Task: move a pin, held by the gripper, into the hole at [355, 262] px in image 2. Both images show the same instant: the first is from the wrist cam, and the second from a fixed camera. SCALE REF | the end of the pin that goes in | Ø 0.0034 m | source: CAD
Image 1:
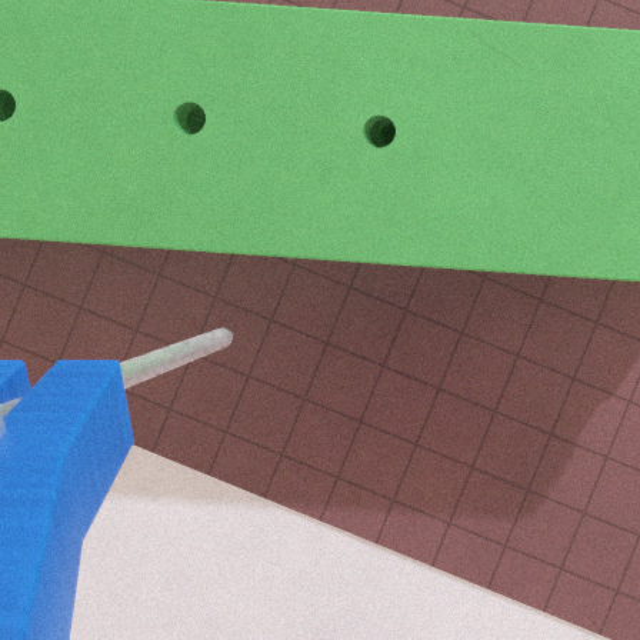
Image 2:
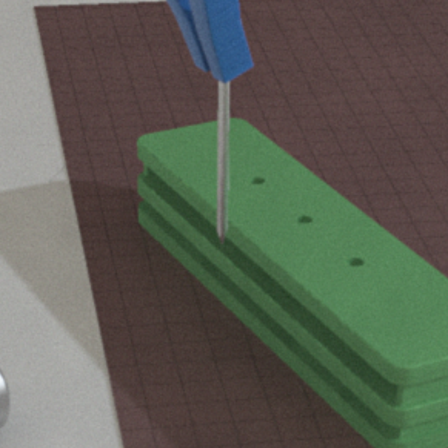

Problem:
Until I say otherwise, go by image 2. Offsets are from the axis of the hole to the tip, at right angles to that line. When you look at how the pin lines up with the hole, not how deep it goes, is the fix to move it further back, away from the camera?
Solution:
No
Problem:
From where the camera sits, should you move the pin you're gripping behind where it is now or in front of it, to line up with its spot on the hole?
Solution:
In front
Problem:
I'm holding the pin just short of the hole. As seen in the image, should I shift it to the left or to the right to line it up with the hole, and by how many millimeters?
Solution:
To the right, 42.7 mm
